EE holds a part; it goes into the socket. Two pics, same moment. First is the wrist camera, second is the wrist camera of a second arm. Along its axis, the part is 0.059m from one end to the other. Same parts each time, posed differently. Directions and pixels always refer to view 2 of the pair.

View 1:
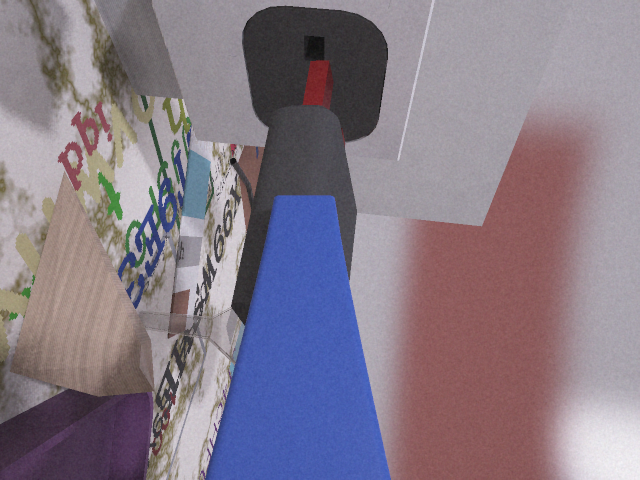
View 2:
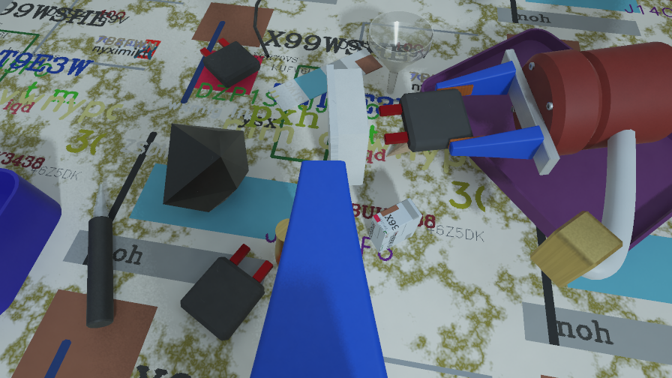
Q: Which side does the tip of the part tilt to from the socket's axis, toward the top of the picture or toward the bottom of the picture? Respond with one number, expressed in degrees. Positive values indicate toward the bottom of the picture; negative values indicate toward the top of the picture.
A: 3

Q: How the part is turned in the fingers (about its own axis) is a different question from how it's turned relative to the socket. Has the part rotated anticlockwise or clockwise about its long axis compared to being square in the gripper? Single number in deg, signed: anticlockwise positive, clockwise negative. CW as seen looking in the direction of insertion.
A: 9

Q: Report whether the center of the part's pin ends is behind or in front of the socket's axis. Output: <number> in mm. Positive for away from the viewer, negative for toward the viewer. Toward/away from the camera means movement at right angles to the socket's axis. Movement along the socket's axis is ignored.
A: -7.7

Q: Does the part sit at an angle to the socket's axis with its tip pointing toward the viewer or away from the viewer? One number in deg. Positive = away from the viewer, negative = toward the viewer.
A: -3

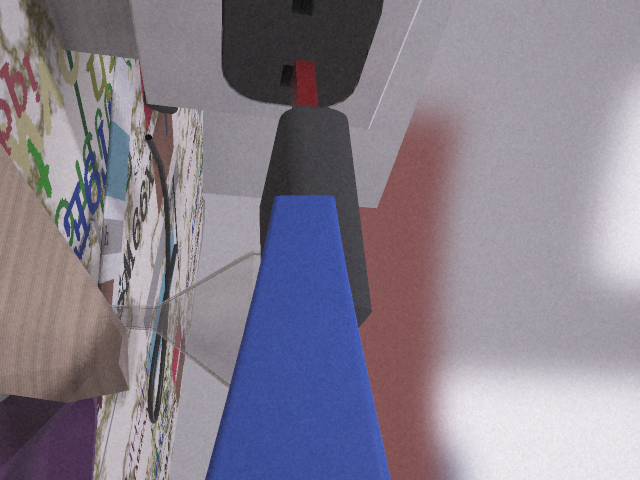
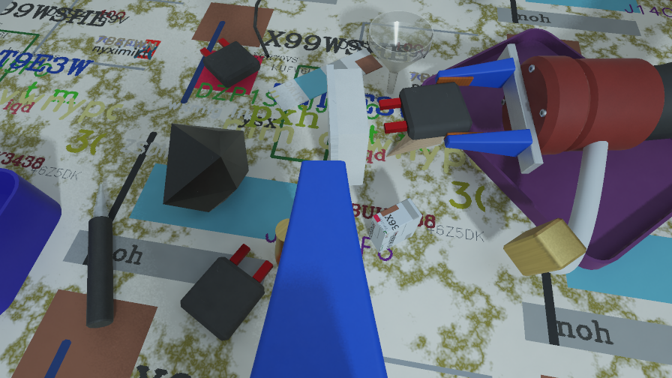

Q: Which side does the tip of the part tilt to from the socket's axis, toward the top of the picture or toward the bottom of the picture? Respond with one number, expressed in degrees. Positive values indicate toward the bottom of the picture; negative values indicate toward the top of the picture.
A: 5

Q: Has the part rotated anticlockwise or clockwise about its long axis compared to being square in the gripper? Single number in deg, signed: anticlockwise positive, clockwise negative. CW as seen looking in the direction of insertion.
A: -12

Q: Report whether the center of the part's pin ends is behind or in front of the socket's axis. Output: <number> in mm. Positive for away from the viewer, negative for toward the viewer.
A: 3.8

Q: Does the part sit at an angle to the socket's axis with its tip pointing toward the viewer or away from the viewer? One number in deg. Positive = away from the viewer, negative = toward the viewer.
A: 1
